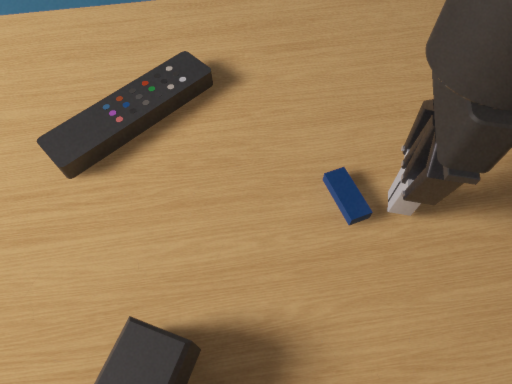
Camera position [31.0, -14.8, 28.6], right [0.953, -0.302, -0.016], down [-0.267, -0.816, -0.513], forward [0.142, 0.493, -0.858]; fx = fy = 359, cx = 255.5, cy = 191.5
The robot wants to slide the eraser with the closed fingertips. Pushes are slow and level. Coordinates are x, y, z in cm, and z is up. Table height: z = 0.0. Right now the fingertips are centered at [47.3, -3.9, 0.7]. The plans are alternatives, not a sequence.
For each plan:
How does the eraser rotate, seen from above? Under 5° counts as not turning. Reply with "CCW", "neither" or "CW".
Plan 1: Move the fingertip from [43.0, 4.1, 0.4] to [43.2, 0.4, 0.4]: neither
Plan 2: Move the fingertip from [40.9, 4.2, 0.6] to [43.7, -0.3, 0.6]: CW
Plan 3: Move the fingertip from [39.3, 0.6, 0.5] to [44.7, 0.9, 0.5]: CW
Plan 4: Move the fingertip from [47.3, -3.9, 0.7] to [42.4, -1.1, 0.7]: CW
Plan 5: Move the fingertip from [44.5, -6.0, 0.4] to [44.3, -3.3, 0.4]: CCW
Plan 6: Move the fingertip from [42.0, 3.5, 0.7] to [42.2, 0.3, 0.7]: CCW
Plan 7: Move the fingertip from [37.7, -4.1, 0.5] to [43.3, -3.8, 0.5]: CCW
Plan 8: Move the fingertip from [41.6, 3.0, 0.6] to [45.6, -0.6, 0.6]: CW
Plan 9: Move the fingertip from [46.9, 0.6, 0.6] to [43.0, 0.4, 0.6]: CCW
